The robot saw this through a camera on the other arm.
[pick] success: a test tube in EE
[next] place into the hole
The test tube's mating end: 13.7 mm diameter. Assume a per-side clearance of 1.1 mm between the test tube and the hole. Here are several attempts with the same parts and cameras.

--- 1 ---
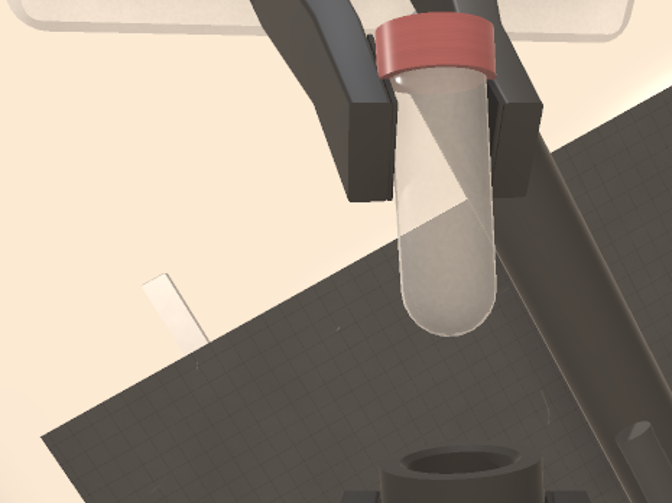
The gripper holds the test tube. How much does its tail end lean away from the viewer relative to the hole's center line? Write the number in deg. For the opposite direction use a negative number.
0

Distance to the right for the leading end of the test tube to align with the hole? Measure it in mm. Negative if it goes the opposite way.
0

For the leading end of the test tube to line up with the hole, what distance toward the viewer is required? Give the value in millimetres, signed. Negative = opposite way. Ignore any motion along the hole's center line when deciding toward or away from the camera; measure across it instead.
1
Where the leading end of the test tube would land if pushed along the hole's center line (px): [458, 457]
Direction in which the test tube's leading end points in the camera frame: [0.05, 0.99, 0.12]

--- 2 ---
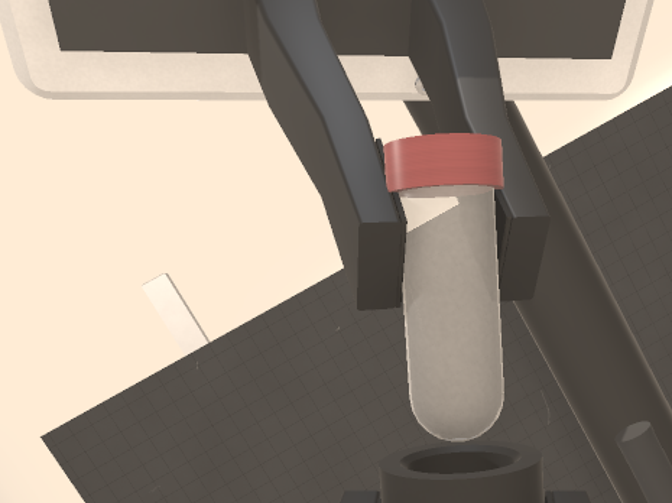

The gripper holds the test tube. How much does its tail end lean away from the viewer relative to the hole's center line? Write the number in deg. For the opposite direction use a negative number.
0

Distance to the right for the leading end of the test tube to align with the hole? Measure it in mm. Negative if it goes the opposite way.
0

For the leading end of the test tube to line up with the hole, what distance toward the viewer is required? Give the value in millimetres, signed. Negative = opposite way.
0
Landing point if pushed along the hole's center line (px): [460, 458]
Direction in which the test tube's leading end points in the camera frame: [0.05, 0.99, 0.12]

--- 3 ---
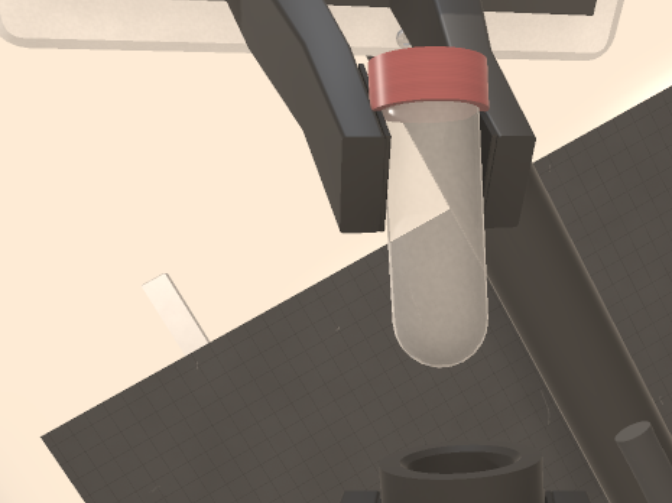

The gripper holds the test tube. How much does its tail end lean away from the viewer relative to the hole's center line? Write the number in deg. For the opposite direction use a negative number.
0

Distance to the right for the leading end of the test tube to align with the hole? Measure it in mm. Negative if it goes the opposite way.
2

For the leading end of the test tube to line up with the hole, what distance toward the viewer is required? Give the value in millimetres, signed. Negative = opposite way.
0
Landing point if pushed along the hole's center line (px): [448, 458]
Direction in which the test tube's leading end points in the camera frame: [0.05, 0.99, 0.12]

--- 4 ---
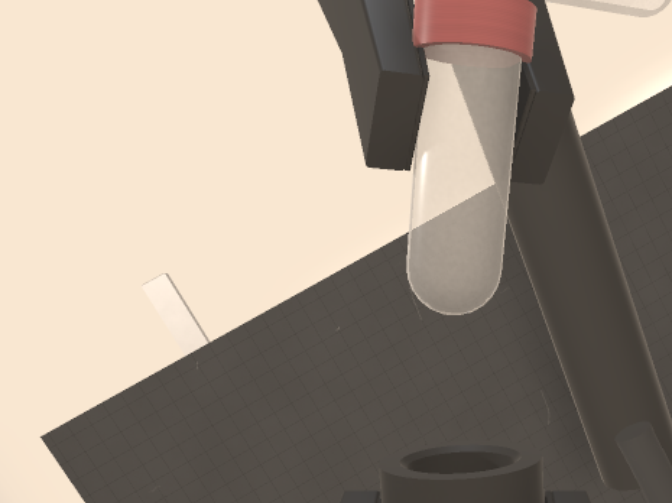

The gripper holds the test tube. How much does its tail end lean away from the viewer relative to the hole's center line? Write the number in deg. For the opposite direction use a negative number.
-5

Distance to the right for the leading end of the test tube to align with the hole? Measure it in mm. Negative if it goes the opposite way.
0

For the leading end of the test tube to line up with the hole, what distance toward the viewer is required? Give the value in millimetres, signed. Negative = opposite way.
2
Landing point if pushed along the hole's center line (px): [458, 455]
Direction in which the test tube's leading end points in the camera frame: [-0.09, 0.98, 0.20]

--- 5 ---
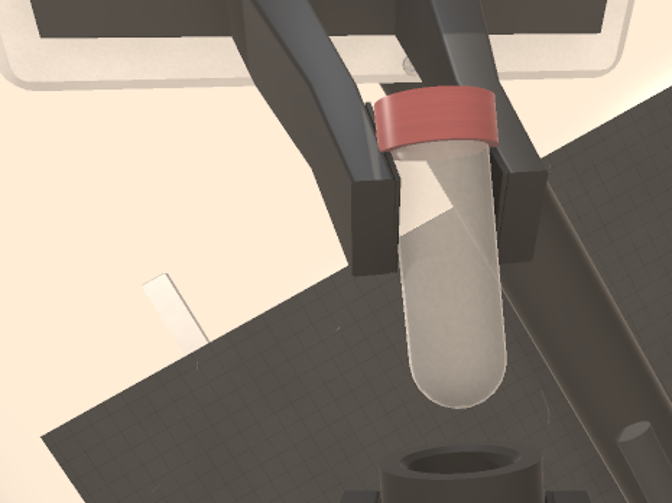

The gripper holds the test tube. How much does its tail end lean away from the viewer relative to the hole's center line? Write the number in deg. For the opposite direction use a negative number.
1

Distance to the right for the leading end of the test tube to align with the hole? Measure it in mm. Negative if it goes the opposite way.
-1

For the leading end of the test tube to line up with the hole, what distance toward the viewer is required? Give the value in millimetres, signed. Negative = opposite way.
-3
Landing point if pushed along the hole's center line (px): [465, 462]
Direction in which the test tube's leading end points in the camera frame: [0.09, 0.99, 0.11]

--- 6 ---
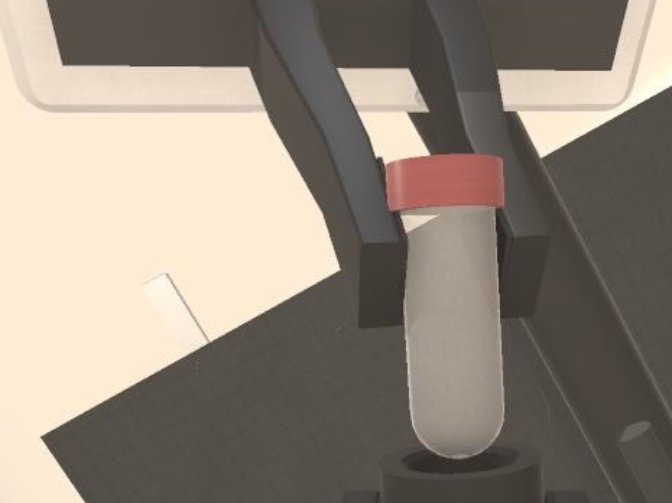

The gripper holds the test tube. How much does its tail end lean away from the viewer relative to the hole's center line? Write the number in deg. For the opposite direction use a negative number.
0

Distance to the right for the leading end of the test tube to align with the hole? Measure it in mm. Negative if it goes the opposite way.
0

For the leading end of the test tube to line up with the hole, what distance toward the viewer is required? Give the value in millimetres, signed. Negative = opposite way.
0
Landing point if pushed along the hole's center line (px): [459, 457]
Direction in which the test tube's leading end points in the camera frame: [0.05, 0.99, 0.12]

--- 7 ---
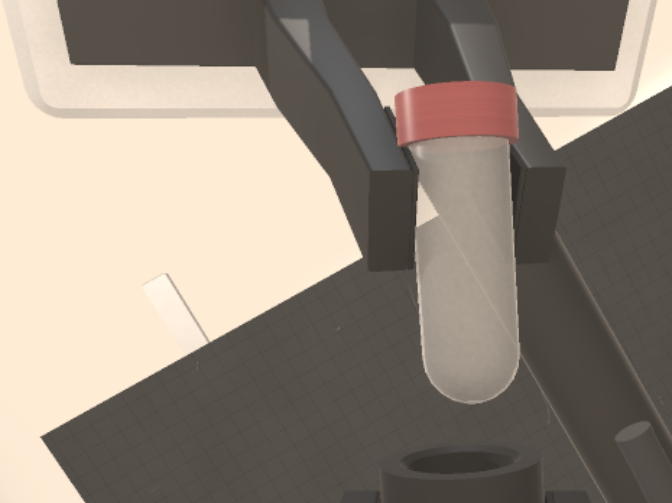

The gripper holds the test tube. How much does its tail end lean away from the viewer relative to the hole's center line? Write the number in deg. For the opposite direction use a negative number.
-1

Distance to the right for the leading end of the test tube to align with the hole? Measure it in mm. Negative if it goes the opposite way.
-2

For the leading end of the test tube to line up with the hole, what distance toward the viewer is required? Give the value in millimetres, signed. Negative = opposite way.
-2
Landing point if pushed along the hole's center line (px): [477, 460]
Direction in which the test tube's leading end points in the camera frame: [0.06, 0.99, 0.14]

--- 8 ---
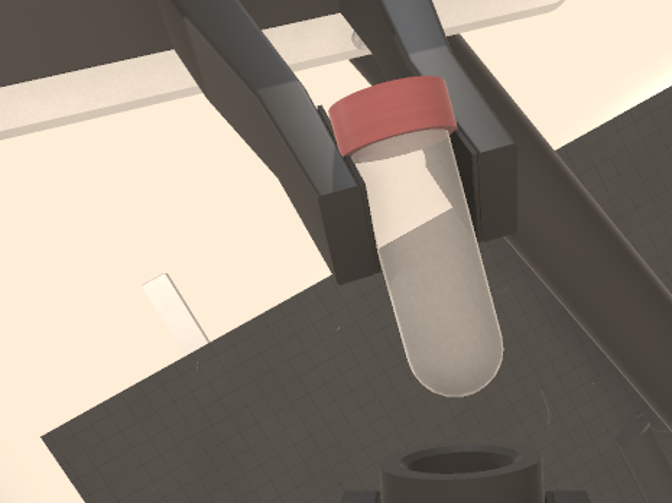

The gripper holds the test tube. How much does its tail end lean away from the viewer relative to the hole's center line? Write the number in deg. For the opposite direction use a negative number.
0

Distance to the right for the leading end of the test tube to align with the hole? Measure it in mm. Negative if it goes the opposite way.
-1

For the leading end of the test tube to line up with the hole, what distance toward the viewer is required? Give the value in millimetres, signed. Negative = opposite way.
-2
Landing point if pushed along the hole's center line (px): [470, 461]
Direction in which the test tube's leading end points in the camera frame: [0.26, 0.96, 0.11]
